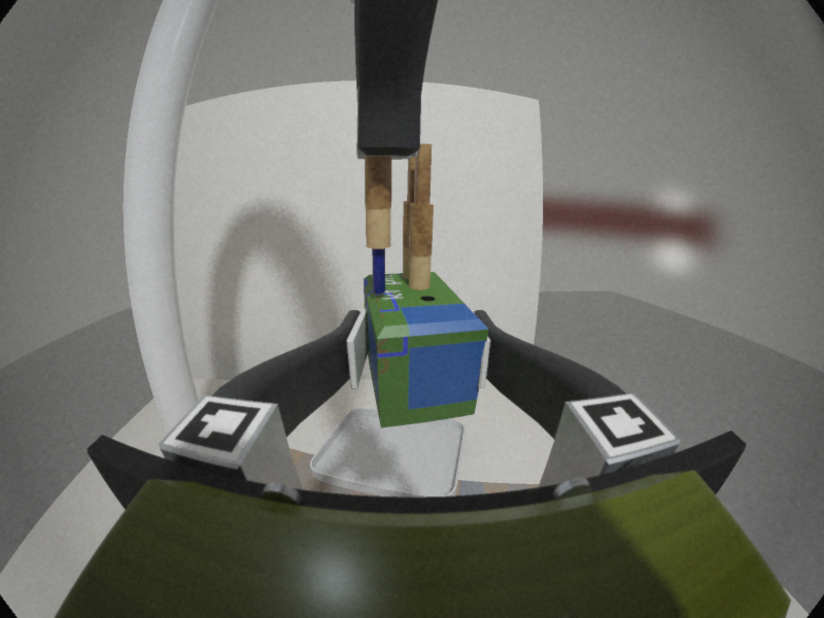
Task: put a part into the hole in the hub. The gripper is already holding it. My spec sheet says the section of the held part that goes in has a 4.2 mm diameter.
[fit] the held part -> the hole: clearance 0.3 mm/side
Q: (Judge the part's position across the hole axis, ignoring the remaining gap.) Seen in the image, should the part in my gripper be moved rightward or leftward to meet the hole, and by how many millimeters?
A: Rightward, 16.1 mm
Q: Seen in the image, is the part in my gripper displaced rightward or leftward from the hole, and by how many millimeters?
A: Leftward, 16.1 mm
